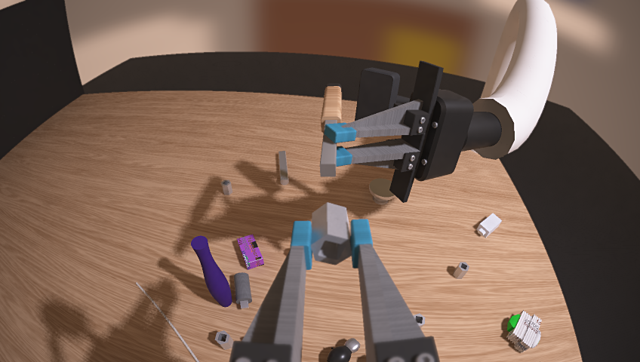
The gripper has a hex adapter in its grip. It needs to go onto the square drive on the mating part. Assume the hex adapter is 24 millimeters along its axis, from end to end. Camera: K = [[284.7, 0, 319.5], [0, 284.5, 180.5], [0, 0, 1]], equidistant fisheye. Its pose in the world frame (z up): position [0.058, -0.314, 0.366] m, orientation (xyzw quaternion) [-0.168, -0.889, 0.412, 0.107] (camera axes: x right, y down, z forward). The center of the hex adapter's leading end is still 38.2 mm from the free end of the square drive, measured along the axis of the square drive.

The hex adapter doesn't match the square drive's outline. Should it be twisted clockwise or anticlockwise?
anticlockwise
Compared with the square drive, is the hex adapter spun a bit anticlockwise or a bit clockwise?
clockwise
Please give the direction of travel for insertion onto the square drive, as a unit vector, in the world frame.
[-0.45, -0.89, -0.04]
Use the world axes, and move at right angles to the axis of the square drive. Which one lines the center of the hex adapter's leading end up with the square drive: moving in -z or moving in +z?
+z
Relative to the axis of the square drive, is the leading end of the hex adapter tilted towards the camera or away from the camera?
Away
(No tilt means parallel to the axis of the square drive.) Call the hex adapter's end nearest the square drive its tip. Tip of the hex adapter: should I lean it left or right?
Right.
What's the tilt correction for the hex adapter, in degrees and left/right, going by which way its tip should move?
3° right
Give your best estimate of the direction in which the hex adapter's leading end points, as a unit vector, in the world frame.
[-0.40, -0.90, -0.16]
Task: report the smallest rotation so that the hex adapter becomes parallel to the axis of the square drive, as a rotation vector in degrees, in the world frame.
[-6, 3, -2]
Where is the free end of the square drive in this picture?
(327, 170)
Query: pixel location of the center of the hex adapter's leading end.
(330, 217)
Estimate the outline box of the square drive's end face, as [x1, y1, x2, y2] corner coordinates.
[319, 163, 335, 176]
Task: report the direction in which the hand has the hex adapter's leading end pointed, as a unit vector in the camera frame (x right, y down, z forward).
[0.01, -0.50, 0.86]
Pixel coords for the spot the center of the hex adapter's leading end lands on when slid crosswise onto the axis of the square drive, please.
(324, 214)
